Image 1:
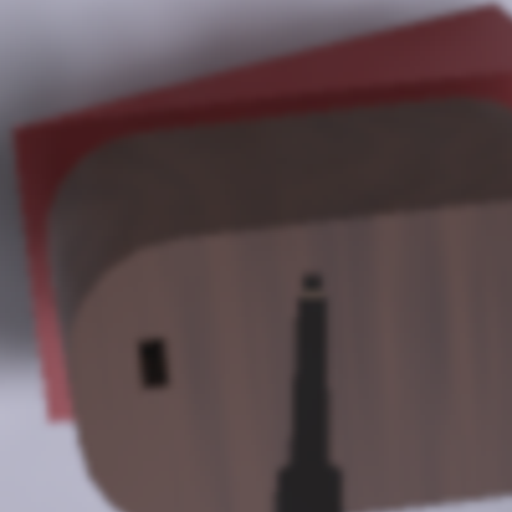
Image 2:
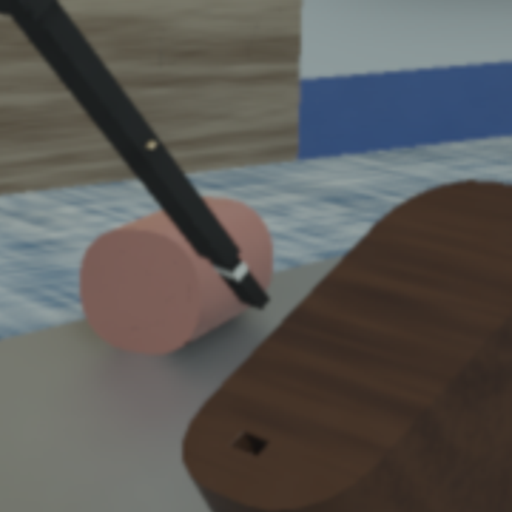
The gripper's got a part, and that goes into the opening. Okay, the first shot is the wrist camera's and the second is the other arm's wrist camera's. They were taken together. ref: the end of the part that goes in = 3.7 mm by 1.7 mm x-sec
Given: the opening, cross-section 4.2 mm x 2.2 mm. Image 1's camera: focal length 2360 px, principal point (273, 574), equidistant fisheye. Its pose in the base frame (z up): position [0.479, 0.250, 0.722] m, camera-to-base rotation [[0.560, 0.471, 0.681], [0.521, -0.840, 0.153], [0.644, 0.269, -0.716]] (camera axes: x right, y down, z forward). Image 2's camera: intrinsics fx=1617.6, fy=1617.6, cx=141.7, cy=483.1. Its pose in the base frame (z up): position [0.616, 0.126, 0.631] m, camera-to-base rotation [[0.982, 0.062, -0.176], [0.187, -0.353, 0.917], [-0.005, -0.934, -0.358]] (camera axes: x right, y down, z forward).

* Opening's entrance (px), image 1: (153, 363)
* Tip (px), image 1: (312, 296)
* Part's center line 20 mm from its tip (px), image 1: (311, 384)
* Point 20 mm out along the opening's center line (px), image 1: (177, 450)
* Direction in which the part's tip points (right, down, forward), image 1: [0.02, -0.42, 0.91]
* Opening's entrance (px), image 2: (249, 443)
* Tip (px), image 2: (255, 301)
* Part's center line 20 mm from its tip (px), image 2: (162, 178)
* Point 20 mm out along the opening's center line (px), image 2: (172, 306)
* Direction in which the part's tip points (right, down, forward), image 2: [0.52, 0.55, 0.65]
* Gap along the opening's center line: 7.6 mm
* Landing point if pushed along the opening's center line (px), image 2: (281, 351)
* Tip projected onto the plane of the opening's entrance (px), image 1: (298, 268)
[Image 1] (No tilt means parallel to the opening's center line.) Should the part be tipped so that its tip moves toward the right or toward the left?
Its tip should move toward the left.
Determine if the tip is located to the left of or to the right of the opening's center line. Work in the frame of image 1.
Right
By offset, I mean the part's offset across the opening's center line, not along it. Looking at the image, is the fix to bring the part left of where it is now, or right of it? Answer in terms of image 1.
The fix is to bring it left.
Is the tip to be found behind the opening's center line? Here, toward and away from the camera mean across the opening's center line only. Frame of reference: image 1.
No
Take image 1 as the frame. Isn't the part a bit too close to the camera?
Yes
